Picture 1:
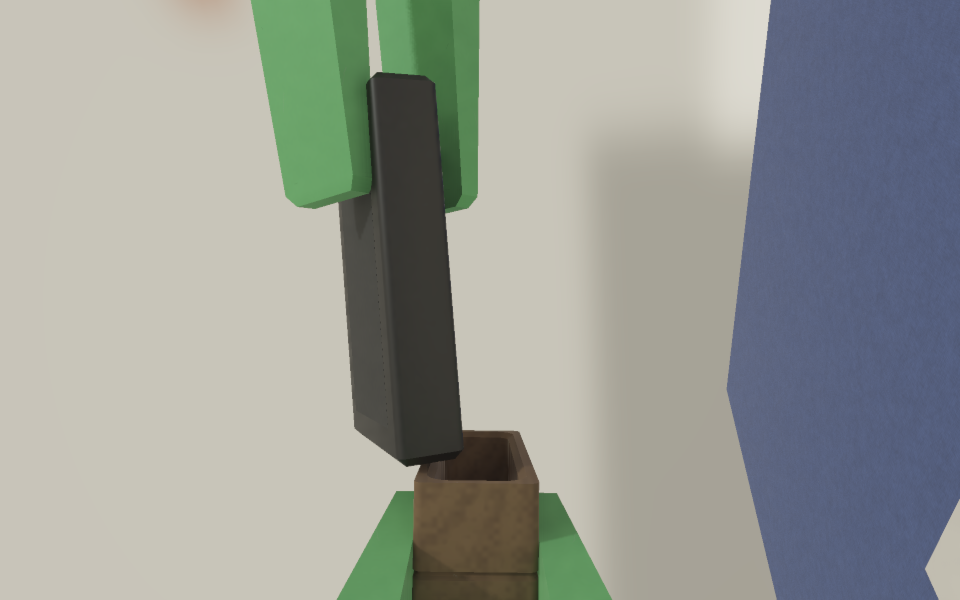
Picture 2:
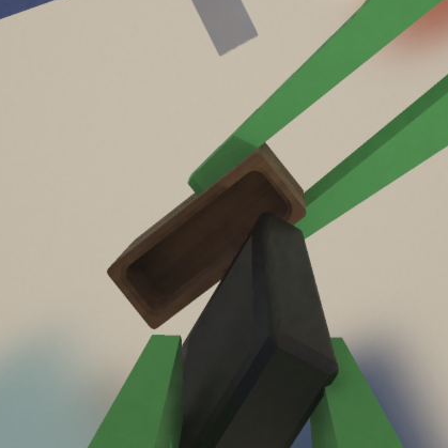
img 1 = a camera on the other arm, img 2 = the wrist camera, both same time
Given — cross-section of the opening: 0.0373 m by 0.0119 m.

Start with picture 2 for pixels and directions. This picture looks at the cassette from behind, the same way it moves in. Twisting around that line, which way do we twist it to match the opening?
Clockwise.
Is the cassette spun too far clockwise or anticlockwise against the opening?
anticlockwise
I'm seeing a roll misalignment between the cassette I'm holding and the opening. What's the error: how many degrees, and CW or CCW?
21.4° CCW
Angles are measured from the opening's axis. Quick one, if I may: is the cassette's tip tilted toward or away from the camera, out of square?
Toward
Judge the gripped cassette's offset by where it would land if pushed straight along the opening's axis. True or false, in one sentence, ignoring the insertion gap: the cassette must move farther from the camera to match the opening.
False, it must not move farther from the camera.
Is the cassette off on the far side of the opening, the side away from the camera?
Yes
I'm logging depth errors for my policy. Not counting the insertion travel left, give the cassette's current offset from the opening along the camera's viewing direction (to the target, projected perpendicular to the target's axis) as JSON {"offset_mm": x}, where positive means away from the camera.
{"offset_mm": 6.5}
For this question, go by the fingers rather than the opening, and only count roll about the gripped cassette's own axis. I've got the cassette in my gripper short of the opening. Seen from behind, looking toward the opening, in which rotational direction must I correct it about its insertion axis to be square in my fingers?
Counter-clockwise
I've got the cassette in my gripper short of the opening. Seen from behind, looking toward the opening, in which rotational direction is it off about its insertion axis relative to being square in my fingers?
Clockwise
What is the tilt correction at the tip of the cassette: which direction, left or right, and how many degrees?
Right, 4.7°
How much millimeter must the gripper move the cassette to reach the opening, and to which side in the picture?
10.4 mm to the left
